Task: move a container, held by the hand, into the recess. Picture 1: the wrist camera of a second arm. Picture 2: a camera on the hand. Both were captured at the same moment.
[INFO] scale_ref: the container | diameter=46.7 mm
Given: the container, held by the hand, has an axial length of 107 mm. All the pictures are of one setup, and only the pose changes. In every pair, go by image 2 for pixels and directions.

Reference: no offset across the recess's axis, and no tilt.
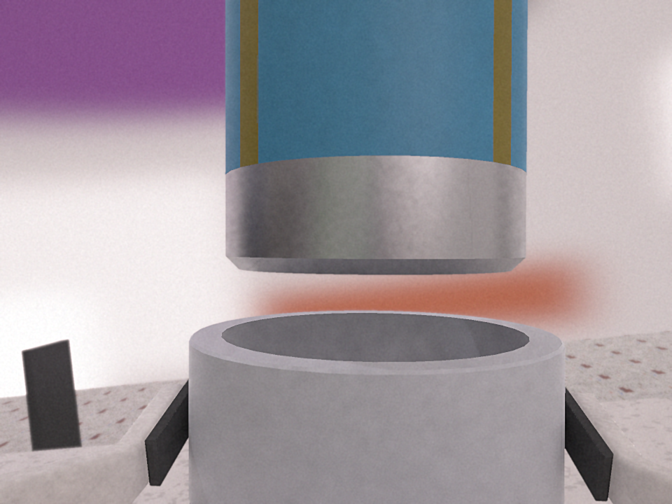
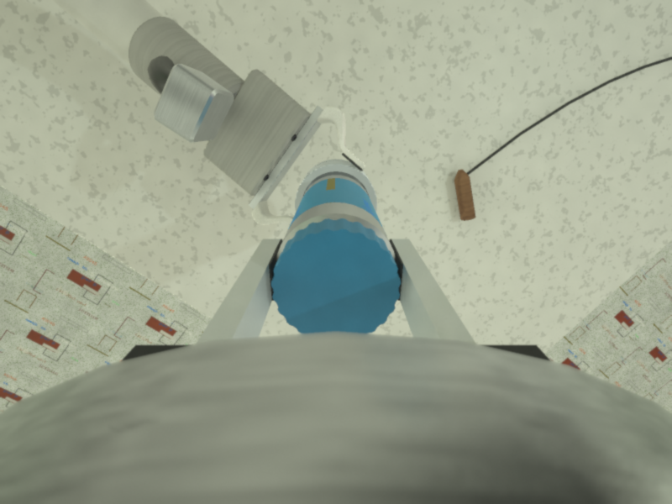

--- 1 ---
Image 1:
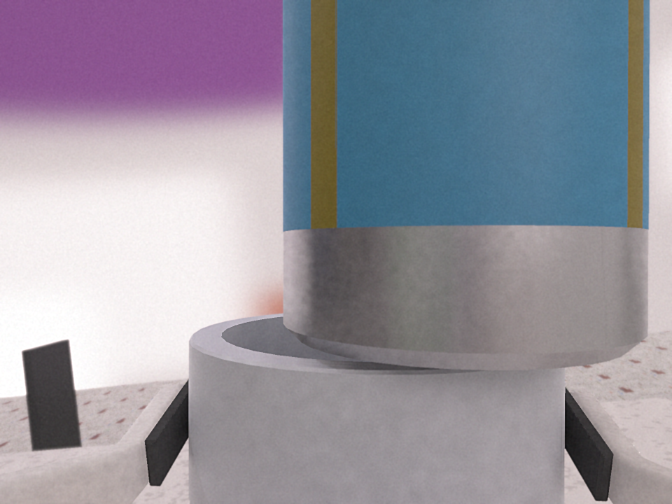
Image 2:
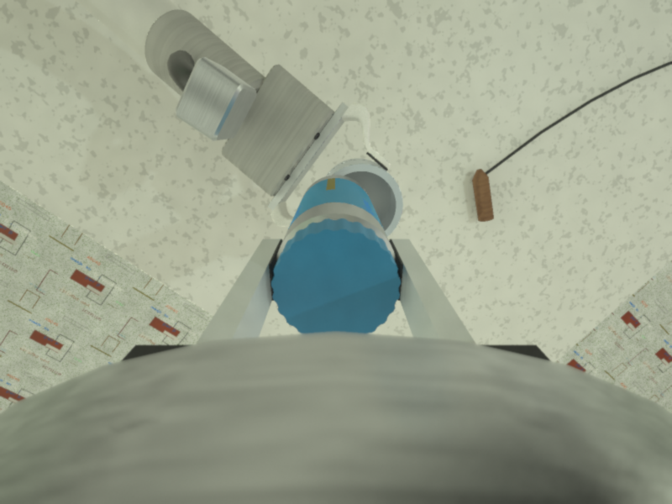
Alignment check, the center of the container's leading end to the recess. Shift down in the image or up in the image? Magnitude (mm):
up, 1 mm

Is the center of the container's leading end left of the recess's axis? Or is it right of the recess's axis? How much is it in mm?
left, 16 mm

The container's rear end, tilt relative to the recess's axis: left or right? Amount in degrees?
right, 0.1°

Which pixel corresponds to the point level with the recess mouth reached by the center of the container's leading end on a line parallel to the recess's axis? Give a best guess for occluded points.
x=336, y=209
